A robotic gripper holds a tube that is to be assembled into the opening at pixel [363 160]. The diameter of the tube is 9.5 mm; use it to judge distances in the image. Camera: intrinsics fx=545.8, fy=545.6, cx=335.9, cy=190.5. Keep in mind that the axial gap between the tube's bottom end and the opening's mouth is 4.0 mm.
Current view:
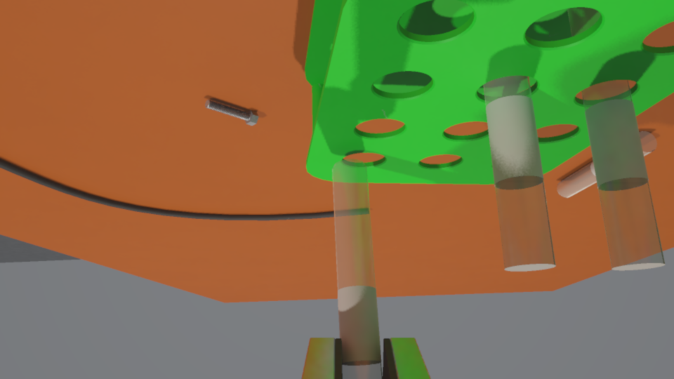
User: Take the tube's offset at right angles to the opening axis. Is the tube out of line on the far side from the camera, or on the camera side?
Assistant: On the camera side, 7.5 mm.
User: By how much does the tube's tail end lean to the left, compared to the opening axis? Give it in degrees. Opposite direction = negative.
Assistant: -1
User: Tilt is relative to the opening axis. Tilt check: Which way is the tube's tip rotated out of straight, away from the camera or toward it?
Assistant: The tip is rotated 8° away from the camera.
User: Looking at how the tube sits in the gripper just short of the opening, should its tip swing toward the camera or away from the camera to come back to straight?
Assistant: Its tip should swing 8° toward the camera.
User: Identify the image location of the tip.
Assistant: x=349, y=166
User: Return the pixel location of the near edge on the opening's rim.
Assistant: x=363, y=153
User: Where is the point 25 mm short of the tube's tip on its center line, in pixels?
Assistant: x=354, y=253
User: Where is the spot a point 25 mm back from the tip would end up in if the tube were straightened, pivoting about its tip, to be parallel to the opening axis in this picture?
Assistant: x=352, y=256
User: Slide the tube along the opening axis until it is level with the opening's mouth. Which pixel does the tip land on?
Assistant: x=348, y=152
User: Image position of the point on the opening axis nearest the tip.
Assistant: x=364, y=174
